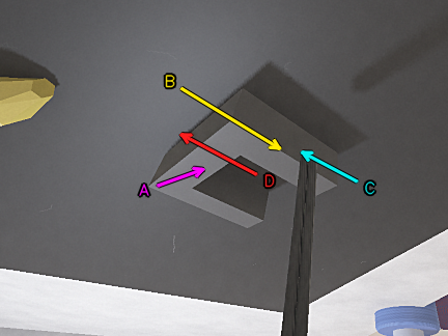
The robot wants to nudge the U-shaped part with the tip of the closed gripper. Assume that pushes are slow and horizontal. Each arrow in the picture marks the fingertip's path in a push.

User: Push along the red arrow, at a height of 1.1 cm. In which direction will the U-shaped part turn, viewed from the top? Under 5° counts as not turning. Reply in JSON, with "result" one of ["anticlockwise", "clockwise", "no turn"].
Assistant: {"result": "no turn"}

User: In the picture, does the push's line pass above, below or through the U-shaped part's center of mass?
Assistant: Through it

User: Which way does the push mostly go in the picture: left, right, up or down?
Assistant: left
